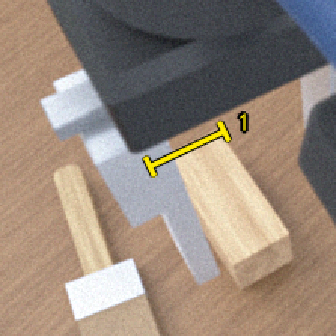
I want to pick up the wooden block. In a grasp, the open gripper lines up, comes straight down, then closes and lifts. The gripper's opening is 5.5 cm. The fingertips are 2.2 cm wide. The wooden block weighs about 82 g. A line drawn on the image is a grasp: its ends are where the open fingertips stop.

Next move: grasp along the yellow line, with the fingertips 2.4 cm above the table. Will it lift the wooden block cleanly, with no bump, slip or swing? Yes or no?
Yes
